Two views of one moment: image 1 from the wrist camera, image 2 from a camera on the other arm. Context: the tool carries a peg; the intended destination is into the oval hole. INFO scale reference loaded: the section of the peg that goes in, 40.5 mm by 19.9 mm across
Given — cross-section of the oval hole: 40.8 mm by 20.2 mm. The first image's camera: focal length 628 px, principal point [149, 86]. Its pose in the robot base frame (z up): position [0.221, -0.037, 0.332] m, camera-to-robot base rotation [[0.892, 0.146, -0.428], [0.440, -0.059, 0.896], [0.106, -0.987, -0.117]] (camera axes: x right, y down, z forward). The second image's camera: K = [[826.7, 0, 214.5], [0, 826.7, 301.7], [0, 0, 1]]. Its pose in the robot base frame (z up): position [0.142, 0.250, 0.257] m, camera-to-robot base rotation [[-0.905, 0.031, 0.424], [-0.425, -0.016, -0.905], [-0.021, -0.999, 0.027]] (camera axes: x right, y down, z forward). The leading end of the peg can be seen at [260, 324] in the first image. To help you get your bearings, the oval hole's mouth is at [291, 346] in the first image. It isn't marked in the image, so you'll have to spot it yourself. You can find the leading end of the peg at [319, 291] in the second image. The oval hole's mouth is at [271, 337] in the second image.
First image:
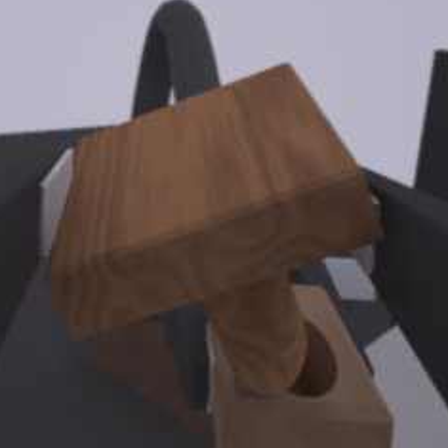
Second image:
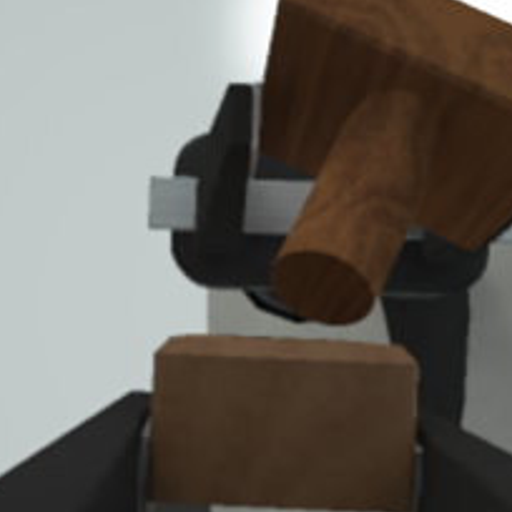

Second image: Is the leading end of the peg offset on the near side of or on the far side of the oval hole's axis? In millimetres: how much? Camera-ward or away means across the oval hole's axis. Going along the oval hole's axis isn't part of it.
7 mm to the far side

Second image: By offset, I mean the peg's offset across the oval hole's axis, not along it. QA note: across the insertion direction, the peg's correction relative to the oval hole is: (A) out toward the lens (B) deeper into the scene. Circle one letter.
A
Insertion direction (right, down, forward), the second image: [-0.04, 1.00, -0.03]
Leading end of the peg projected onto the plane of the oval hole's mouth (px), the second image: [317, 339]
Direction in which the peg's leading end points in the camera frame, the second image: [-0.44, 0.86, -0.25]
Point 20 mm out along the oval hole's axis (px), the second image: [276, 225]

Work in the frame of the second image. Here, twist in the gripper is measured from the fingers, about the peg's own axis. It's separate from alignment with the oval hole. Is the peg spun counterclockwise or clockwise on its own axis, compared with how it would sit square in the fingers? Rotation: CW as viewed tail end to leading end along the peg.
Counterclockwise
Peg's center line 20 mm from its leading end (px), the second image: [362, 202]
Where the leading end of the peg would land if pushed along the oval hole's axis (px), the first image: [258, 359]

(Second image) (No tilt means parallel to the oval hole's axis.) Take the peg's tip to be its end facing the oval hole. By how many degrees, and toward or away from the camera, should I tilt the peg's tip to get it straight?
16 degrees, away from the camera.
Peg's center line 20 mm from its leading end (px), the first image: [232, 257]

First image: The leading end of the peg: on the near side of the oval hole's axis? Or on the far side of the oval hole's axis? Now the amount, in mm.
8 mm to the near side

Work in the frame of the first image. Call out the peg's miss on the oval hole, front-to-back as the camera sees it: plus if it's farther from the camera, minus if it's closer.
-8 mm

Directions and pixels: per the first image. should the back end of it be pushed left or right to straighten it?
right

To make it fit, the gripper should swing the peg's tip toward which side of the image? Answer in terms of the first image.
Left
